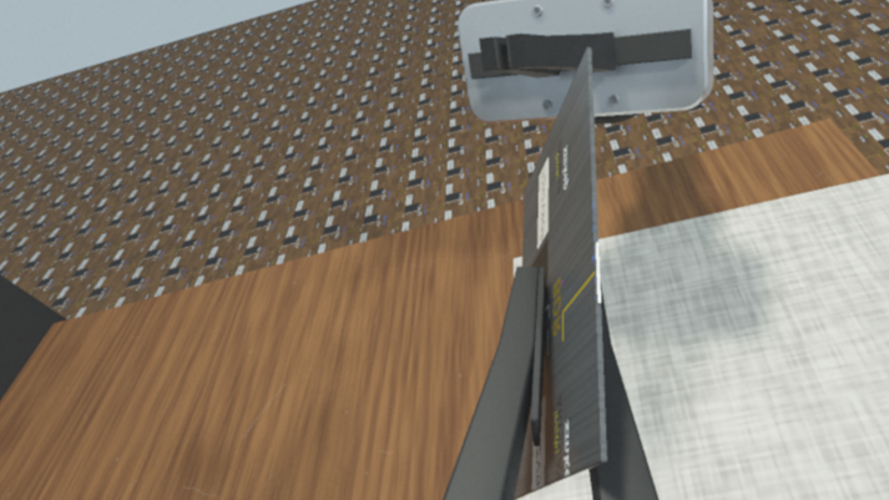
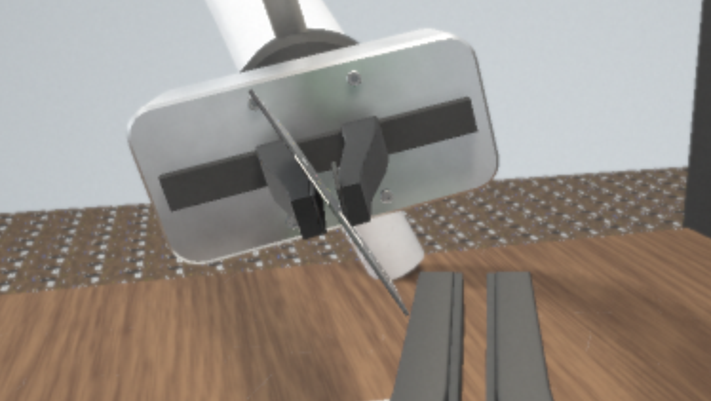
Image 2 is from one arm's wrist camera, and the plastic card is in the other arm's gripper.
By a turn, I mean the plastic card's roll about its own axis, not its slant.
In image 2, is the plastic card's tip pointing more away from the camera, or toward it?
toward
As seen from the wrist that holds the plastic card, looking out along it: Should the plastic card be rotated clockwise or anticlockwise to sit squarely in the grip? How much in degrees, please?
anticlockwise, 19°
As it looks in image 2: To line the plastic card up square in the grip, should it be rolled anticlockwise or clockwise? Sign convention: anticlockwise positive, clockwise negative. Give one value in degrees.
-19
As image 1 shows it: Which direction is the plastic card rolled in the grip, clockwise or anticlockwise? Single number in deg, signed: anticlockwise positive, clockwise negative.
-19
